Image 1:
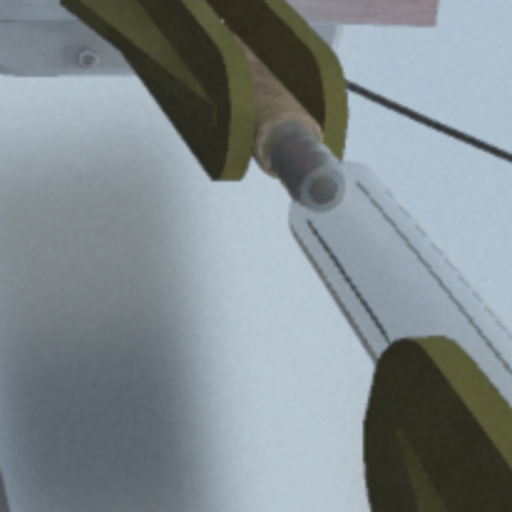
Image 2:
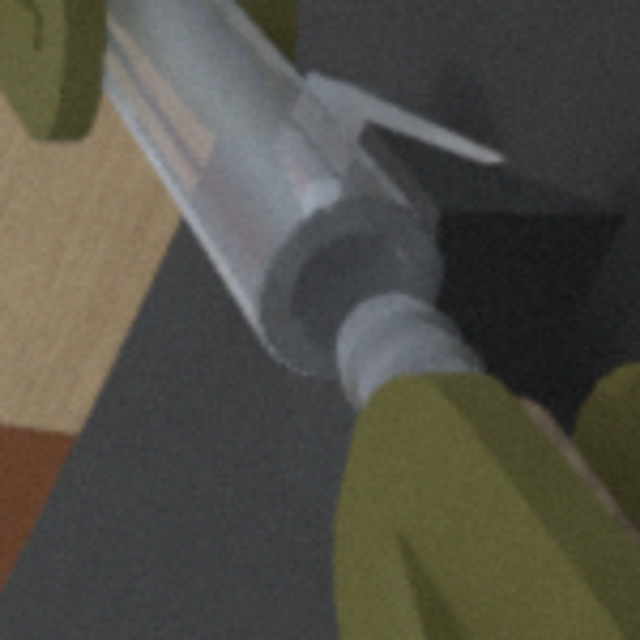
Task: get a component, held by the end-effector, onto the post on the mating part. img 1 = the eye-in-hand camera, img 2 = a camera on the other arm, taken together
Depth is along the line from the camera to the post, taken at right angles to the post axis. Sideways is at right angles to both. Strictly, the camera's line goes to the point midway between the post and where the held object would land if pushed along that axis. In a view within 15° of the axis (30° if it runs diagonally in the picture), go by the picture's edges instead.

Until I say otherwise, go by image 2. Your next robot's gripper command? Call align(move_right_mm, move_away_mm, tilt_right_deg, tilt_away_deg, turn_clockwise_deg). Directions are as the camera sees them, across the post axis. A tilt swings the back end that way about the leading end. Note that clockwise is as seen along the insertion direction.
align(0.0, 0.0, 0, 0, 0)
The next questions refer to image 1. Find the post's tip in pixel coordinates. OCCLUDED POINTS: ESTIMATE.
(323,190)
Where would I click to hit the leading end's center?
(338,209)
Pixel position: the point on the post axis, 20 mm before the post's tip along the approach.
(375,259)
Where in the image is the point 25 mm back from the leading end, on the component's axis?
(410,305)
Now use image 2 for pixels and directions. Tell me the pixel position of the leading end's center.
(350,291)
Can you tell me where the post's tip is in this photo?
(383,337)
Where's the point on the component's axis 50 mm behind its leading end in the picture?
(150,22)
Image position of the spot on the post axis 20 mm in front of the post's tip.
(284,200)
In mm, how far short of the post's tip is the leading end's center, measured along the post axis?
6.1 mm
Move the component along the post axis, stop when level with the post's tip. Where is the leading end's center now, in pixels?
(383,337)
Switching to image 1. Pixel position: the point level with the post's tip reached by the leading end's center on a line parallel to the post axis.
(323,190)
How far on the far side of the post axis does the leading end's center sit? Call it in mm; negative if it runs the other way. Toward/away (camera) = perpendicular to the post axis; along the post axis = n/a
0.0
